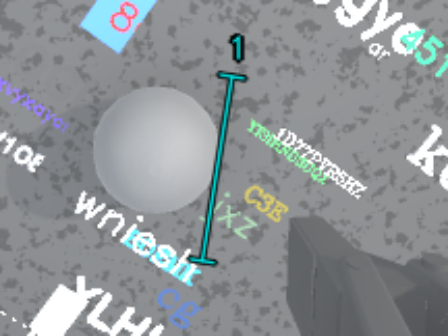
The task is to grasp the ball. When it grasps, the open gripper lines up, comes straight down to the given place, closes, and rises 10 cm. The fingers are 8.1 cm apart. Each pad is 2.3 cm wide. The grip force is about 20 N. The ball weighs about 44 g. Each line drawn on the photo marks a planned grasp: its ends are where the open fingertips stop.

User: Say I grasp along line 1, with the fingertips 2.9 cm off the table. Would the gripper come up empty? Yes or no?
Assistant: Yes
